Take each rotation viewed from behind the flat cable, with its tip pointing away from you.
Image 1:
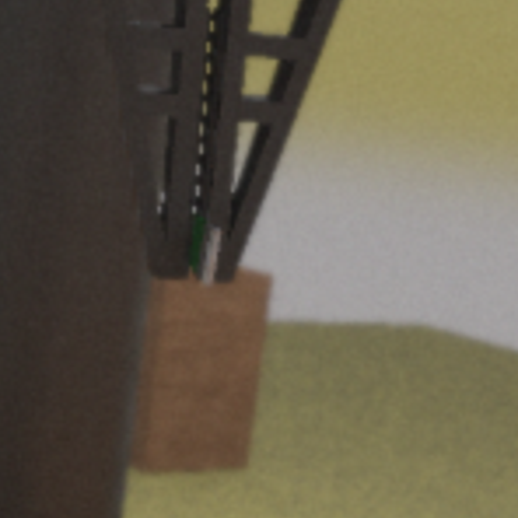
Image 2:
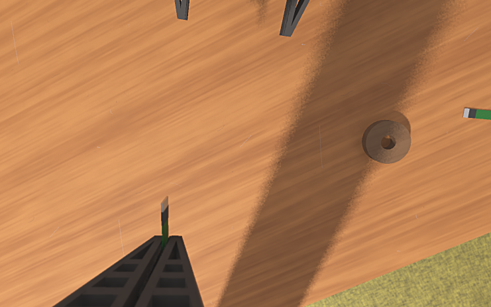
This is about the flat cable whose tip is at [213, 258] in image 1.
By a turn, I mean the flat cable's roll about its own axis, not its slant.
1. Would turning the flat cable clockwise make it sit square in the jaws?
yes
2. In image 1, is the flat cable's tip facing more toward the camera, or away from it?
toward
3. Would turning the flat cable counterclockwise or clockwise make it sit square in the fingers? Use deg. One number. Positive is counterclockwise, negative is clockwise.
-6
